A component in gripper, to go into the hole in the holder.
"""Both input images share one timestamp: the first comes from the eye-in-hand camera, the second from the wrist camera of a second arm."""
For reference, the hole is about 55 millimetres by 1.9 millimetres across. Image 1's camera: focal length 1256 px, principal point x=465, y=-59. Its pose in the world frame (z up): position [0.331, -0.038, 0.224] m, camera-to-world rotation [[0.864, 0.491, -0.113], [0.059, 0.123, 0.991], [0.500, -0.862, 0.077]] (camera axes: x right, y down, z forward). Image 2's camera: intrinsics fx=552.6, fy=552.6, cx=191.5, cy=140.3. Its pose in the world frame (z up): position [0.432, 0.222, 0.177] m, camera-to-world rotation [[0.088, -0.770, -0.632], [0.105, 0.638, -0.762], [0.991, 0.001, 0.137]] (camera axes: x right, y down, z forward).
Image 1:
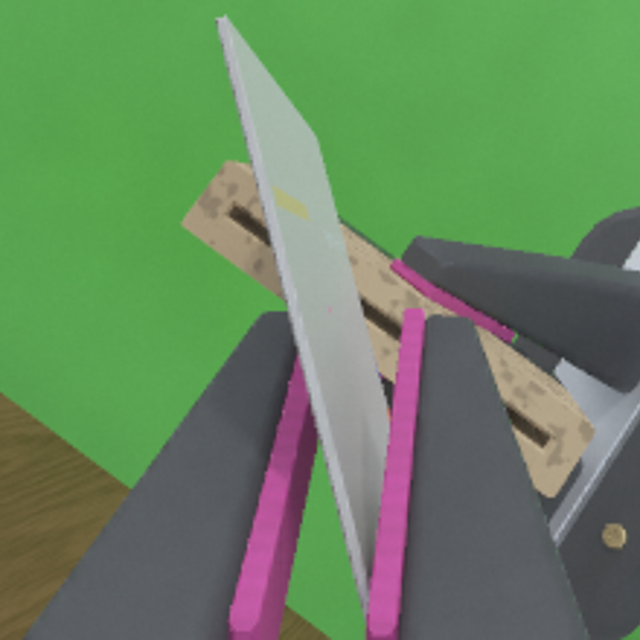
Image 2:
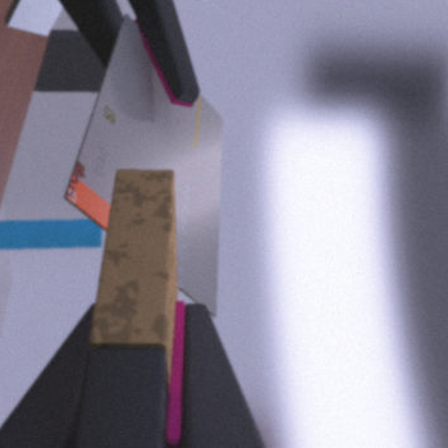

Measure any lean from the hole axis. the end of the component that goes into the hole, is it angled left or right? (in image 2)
left

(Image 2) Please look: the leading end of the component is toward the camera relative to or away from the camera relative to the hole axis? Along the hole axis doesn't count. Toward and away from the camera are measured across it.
Away

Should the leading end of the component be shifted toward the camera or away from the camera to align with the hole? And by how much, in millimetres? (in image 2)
Toward, 2.8 mm

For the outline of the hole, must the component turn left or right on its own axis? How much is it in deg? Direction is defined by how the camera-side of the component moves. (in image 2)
Right, 38°

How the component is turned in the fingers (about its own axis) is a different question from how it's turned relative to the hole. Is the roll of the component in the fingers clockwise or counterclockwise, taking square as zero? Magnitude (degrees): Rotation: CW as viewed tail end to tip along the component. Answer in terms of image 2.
Counterclockwise, 18°

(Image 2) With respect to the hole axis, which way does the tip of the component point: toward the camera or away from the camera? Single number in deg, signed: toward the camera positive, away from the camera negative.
2

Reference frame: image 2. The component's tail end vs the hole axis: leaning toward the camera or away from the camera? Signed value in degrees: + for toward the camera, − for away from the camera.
-2

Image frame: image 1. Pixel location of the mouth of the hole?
x=386, y=325

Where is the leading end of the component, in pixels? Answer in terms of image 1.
x=363, y=327

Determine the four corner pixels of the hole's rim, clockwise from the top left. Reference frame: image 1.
x=237, y=207, x=548, y=436, x=540, y=447, x=229, y=217

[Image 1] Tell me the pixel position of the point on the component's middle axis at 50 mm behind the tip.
x=340, y=345

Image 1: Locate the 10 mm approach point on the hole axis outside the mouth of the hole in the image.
x=384, y=333

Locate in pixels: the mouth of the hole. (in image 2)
x=152, y=268

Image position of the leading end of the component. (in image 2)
x=147, y=263

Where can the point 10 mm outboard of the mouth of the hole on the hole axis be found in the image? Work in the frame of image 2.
x=155, y=234

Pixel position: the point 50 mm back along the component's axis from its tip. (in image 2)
x=167, y=132

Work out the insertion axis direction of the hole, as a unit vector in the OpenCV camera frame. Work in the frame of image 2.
[-0.01, 0.67, -0.75]

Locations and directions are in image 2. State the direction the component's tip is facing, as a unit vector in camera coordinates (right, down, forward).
[-0.06, 0.64, -0.77]

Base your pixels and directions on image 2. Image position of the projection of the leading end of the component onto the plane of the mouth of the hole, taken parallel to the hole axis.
x=146, y=275

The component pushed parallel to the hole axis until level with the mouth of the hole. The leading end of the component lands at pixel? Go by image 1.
x=364, y=324
